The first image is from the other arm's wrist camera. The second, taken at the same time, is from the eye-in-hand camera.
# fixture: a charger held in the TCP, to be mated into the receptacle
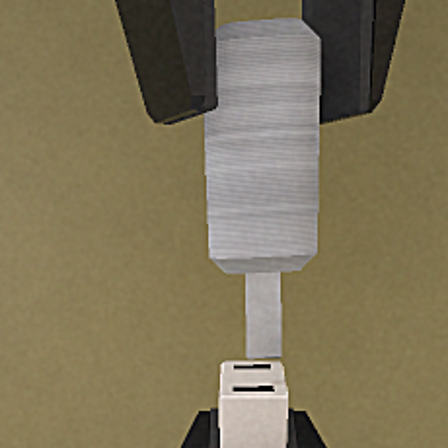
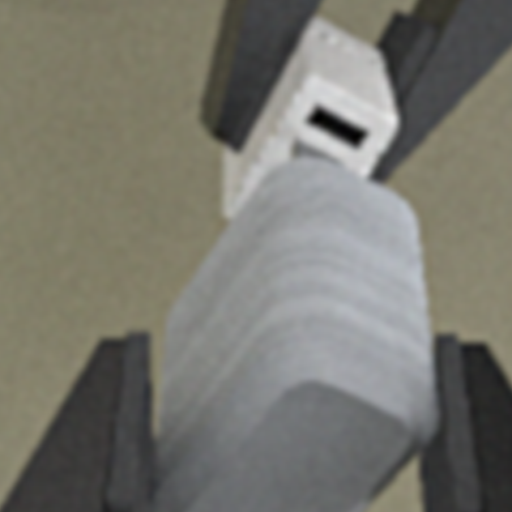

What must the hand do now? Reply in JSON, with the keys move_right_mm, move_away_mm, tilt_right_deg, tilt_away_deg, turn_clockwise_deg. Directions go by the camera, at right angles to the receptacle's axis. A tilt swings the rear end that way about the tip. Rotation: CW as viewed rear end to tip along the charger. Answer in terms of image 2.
{"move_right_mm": 2.9, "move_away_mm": -0.5, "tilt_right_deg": 3, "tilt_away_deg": -6, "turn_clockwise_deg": -1}
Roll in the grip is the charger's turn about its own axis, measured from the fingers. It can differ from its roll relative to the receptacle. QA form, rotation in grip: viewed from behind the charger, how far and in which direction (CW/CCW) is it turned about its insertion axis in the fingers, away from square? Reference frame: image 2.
30° CW
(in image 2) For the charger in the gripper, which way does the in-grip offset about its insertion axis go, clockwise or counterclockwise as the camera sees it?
clockwise
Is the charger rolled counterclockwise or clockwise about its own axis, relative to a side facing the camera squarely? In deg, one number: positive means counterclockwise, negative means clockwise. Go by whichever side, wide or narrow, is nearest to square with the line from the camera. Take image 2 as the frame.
-32
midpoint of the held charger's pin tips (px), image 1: (263, 351)
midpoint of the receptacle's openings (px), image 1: (252, 377)
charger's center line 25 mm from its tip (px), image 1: (261, 213)
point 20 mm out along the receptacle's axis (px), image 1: (254, 271)
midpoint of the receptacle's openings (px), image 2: (309, 171)
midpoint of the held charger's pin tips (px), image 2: (287, 194)
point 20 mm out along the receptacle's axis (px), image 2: (318, 247)
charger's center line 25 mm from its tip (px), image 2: (287, 319)
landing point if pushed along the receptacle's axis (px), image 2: (285, 178)
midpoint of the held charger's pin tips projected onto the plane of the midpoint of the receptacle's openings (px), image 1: (262, 373)
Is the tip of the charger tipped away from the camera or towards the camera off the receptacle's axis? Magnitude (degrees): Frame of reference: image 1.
7° towards
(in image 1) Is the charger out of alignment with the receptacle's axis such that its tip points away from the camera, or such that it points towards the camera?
towards
